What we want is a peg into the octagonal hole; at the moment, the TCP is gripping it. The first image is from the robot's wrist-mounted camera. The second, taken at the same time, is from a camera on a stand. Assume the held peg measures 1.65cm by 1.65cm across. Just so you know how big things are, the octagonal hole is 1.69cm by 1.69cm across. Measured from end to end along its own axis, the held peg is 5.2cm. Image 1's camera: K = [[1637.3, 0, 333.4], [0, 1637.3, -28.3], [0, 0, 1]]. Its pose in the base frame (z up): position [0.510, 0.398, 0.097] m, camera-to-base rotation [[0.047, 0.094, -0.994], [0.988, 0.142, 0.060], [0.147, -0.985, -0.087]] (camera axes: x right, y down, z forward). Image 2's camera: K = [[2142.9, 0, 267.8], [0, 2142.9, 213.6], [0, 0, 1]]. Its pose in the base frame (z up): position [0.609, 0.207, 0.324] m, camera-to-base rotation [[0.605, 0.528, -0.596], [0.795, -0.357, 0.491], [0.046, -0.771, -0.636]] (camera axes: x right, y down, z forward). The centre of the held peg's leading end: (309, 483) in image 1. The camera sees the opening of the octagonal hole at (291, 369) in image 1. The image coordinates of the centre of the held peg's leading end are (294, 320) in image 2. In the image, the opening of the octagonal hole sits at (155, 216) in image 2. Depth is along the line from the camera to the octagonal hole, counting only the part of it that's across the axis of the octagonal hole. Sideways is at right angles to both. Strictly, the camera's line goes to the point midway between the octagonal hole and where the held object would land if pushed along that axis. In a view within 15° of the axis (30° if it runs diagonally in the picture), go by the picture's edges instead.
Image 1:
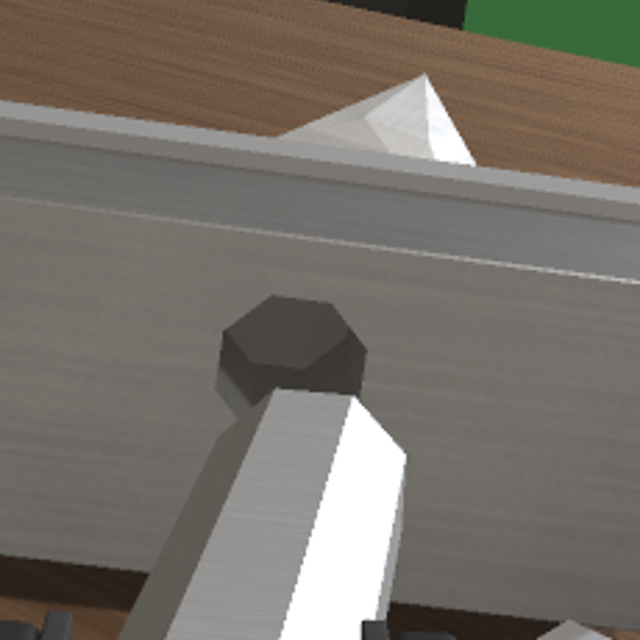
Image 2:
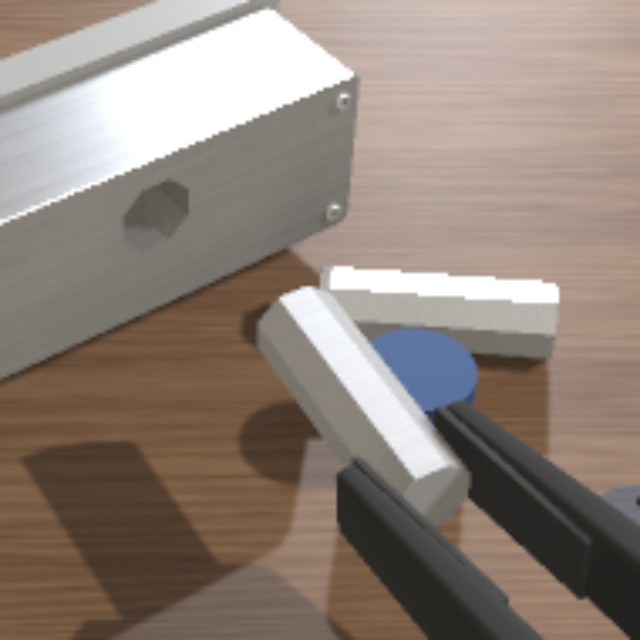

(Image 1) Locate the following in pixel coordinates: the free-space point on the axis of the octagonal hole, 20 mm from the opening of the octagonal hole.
(295, 433)

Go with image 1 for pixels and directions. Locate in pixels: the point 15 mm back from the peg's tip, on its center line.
(283, 561)

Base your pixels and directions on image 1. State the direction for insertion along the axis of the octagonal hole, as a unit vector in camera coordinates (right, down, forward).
[-0.05, -0.09, 0.99]

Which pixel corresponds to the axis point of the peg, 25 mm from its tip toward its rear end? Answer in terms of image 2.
(357, 404)

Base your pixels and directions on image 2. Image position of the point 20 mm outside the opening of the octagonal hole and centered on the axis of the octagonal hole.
(211, 267)

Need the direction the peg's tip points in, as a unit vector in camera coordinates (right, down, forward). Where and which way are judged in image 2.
[-0.47, -0.60, 0.65]

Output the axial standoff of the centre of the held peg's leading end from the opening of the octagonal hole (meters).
0.0478 m

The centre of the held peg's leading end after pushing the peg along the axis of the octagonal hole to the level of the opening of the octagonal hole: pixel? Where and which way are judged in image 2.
(154, 193)

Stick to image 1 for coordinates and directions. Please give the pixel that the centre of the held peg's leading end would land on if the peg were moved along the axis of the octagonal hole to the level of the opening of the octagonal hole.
(296, 316)

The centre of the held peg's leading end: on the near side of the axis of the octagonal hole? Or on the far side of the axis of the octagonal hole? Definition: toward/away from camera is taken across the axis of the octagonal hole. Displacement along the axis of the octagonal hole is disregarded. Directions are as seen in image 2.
near side

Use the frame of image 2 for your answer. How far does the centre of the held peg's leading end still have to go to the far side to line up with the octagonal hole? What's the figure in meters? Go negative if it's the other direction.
+0.0053

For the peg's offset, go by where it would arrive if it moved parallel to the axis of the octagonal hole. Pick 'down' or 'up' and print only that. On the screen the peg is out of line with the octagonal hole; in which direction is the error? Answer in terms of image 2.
up

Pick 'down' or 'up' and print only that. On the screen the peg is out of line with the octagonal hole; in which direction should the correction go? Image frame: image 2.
down

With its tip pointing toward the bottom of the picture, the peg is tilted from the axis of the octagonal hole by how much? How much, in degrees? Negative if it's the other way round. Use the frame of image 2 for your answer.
-8.5

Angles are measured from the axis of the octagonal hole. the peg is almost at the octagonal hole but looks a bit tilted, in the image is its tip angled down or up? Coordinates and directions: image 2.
its tip is angled up.

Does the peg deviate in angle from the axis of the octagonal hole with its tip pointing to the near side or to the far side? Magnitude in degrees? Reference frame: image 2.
far side, 4.1°

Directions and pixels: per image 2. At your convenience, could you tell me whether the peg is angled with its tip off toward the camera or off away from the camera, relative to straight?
Away
